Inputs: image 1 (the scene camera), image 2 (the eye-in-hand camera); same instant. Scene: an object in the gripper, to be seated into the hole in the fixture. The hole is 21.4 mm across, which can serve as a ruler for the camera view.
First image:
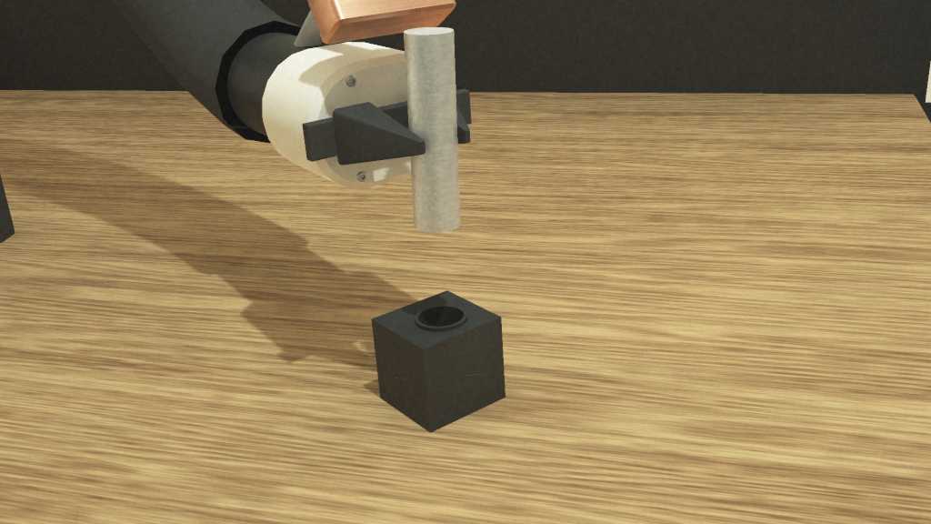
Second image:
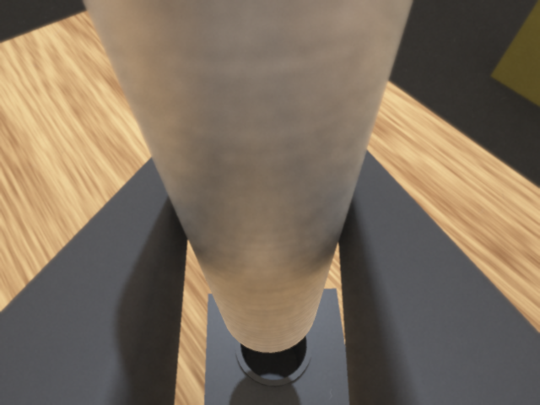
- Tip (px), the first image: (437, 224)
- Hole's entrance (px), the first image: (440, 316)
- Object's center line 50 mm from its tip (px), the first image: (432, 115)
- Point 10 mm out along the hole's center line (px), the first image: (439, 296)
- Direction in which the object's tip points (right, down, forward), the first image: [0.03, 0.92, 0.39]
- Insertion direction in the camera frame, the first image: [0.06, 0.92, 0.40]
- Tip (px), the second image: (268, 301)
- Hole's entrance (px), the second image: (273, 343)
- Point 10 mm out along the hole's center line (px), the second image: (274, 336)
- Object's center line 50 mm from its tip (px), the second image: (260, 159)
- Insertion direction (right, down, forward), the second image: [-0.01, 0.53, 0.85]
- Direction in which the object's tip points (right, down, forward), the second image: [0.02, 0.54, 0.84]
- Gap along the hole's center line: 45.2 mm
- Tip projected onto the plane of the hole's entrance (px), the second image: (266, 344)
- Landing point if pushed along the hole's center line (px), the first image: (444, 314)
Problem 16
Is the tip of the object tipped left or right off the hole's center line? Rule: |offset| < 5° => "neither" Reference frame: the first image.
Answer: neither
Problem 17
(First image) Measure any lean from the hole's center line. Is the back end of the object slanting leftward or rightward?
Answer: It slants rightward.
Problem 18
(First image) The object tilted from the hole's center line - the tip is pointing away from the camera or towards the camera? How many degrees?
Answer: Towards, 1°
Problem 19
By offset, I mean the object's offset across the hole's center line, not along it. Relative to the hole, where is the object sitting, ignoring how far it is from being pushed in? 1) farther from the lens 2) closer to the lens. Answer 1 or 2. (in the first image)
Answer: 1
